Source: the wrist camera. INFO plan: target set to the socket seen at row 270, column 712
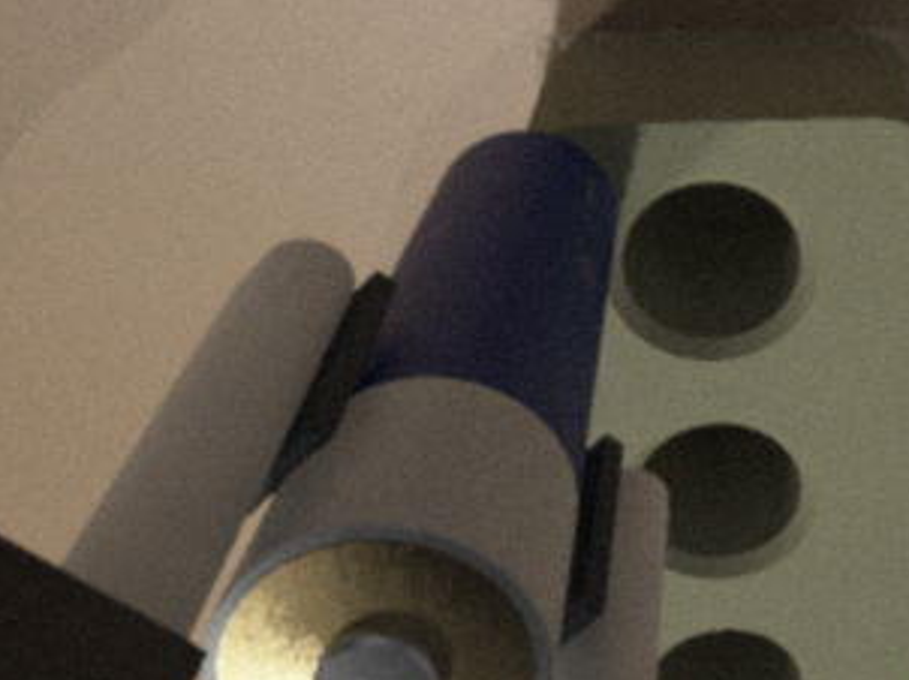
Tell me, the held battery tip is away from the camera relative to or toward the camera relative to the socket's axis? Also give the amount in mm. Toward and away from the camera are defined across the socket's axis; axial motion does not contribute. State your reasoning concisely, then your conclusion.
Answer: Leading end at (527, 214), socket at (712, 270)
Gap along the axis ≈ 0.9 mm
Pushed straight in, it lands at (528, 210)
Its miss has a component of 36.4 px toward the camera
Scale that way ≈ 8.55 px/mm
Offset = 36.4 / 8.55 = 4.3 mm
=> toward, 4.3 mm
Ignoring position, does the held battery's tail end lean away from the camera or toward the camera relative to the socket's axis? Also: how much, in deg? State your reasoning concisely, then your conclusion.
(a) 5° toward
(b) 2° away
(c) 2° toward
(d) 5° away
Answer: Leading end at (527, 214)
50 mm back along its center line: (432, 507)
If it were straight, that would be at (422, 563)
The difference has a component of 55.2 px toward the camera
At about 12.3 px/mm, that's 55.2 / 12.3 = 4.5 mm
Its tail end leans asin(4.5 / 50) = 5° that way, so its leading end points away from the camera
=> a
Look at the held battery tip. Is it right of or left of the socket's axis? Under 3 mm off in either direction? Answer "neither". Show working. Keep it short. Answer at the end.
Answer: Leading end at (527, 214), socket at (712, 270)
Gap along the axis ≈ 0.9 mm
Pushed straight in, it lands at (528, 210)
Its miss has a component of 190.2 px left
Scale that way ≈ 9.76 px/mm
Offset = 190.2 / 9.76 = 19.5 mm
=> left
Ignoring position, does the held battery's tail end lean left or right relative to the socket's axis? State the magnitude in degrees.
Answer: 0°
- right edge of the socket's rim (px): (800, 281)
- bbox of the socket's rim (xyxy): [621, 189, 801, 347]
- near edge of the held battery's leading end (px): (537, 129)
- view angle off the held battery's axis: 23°
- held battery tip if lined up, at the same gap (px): (712, 274)
